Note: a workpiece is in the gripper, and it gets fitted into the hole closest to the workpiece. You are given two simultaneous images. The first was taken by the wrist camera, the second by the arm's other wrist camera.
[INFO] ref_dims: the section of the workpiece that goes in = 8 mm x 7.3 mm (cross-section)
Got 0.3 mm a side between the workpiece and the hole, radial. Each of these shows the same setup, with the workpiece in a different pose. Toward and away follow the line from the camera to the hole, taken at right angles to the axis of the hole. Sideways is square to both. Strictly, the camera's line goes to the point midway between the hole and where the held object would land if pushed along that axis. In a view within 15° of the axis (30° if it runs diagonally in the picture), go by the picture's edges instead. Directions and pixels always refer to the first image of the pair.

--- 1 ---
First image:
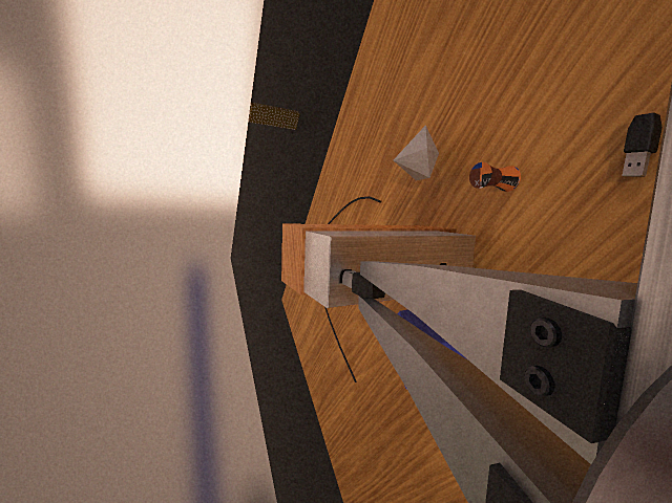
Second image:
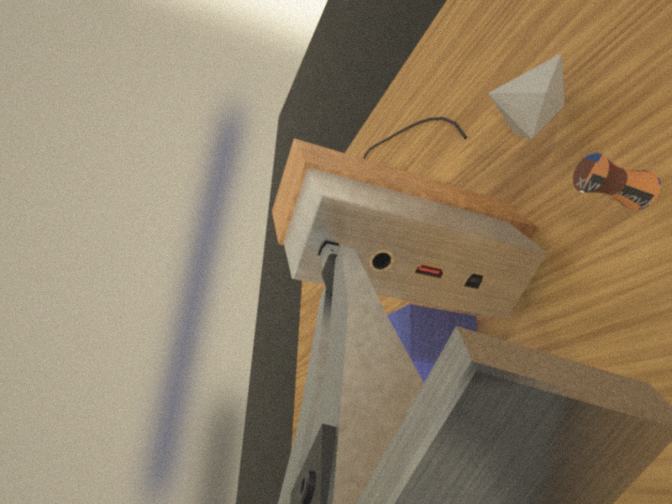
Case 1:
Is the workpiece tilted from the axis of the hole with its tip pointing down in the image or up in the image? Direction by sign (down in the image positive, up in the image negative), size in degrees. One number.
0
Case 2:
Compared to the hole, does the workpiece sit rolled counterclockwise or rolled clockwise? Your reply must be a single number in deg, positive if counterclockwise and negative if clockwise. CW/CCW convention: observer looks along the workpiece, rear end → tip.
0

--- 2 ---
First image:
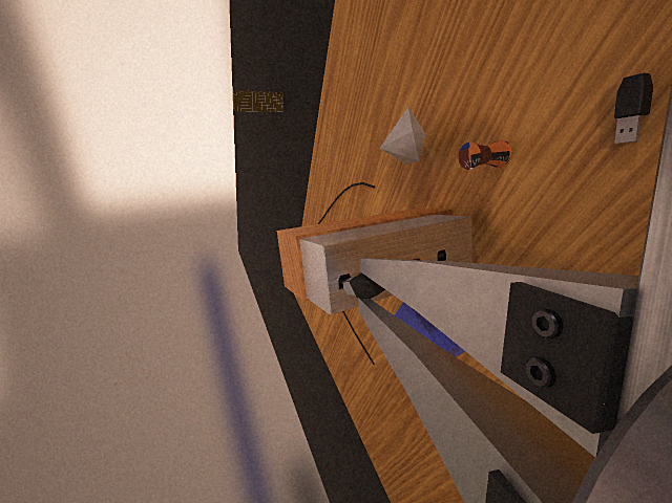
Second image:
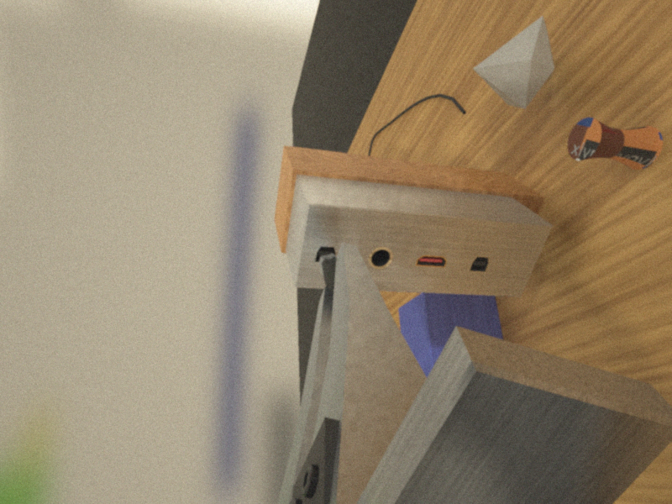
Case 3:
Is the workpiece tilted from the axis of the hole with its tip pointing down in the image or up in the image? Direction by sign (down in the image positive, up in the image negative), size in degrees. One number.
+12
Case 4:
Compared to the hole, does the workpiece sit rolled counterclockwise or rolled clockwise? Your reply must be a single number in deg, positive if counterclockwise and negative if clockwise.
+16
